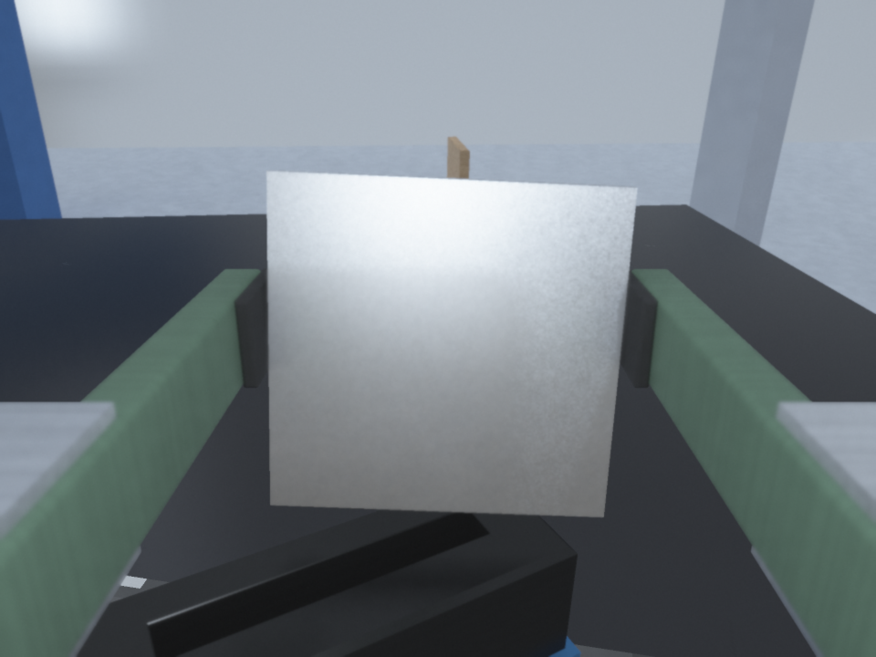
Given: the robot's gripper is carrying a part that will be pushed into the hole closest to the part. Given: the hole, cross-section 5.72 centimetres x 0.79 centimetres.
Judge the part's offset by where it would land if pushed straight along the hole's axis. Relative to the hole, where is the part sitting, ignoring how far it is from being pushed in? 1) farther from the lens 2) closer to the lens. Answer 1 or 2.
1
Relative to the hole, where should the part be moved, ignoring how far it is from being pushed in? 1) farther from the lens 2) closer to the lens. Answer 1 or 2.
2
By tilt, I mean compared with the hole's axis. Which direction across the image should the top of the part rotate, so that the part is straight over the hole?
Left
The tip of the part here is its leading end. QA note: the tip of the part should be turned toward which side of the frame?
Right
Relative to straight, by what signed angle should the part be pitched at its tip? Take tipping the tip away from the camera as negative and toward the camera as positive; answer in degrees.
-13°
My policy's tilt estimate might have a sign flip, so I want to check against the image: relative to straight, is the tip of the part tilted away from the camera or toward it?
The tip is tilted toward the camera.
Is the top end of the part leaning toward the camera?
No
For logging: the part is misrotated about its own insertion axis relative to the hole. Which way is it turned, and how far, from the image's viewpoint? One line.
clockwise 29 degrees
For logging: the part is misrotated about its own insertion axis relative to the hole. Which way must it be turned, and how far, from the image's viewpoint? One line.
counterclockwise 29 degrees
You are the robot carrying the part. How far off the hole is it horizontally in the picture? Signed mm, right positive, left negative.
+17.8 mm
